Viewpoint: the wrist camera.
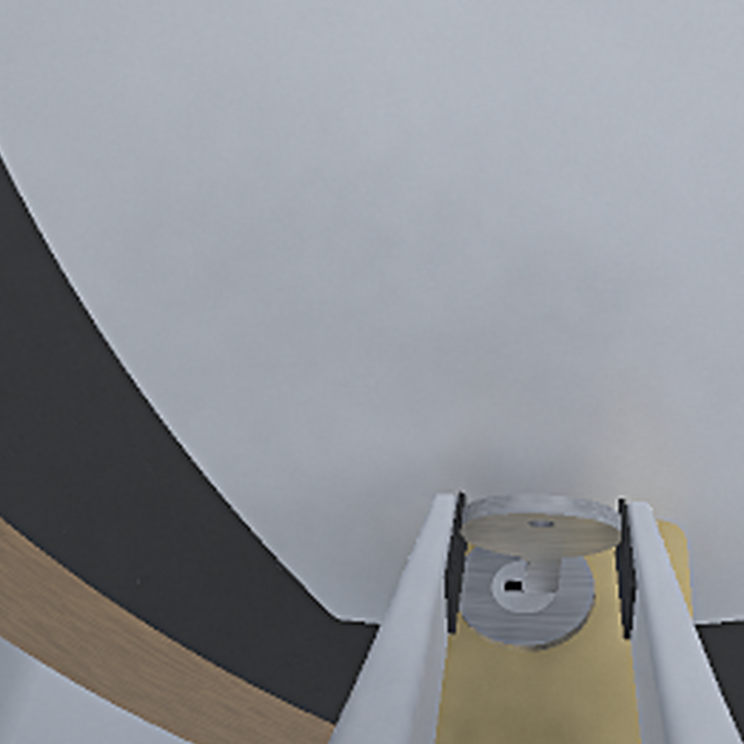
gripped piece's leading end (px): (539, 589)
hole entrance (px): (524, 586)
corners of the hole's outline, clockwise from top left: (505, 580), (543, 582), (542, 592), (504, 591)
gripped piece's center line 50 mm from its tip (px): (541, 520)
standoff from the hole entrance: 1.4 mm
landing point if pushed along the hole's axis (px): (539, 591)
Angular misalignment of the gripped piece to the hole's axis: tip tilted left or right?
left
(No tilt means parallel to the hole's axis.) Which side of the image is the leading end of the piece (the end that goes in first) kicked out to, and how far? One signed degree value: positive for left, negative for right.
3°
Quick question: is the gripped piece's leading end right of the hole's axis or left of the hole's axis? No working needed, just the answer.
right
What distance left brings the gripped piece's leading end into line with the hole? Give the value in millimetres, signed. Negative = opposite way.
3.0
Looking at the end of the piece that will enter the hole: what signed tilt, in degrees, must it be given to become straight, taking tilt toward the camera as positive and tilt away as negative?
10°
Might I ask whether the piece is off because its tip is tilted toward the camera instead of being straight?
No
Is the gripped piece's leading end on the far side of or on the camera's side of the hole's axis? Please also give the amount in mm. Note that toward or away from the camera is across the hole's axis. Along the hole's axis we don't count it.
camera's side, 1.8 mm
